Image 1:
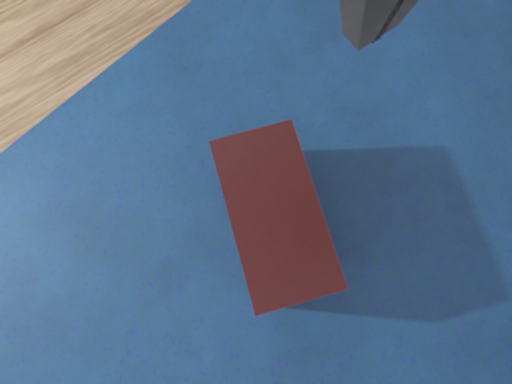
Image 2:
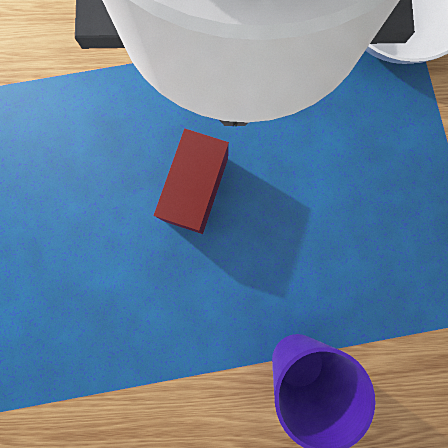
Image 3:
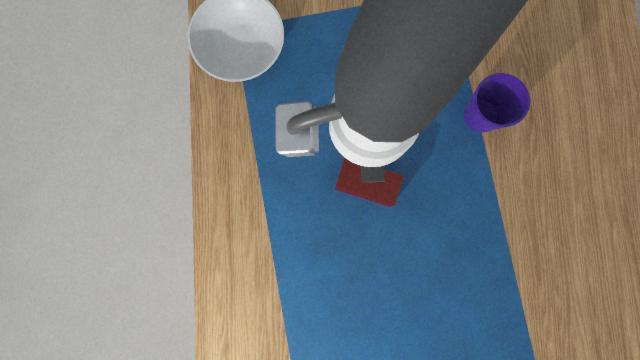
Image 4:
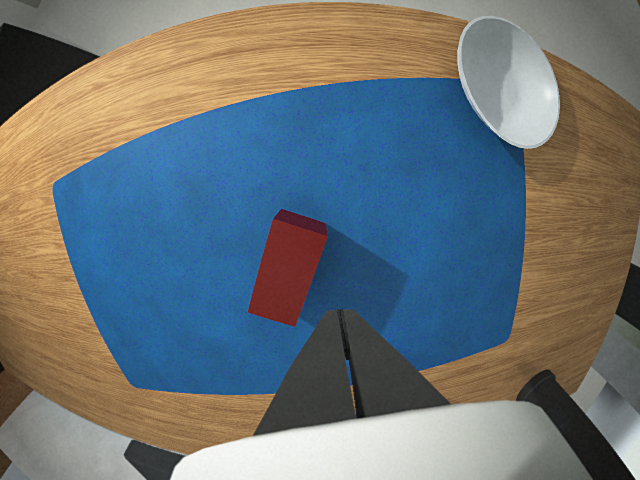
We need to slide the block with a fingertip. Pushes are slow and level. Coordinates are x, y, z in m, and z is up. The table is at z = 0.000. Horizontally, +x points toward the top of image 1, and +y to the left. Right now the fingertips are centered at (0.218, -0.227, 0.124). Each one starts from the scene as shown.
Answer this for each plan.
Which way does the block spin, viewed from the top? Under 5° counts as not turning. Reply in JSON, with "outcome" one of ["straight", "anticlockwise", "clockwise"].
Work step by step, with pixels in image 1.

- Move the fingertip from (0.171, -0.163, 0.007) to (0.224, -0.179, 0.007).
Center of mass: (272, 218)
Path: (193, 248) to (223, 158)
Looking along the push, its line passes 0.038 m left of the center of mass.
Pushing on the left turns it clockwise.
Answer: {"outcome": "clockwise"}

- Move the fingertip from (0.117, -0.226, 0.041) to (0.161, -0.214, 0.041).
Center of mass: (272, 218)
Path: (320, 371) to (290, 266)
The line of the push goes through the center of mass.
That leaves almost no lever to turn it.
Answer: {"outcome": "straight"}
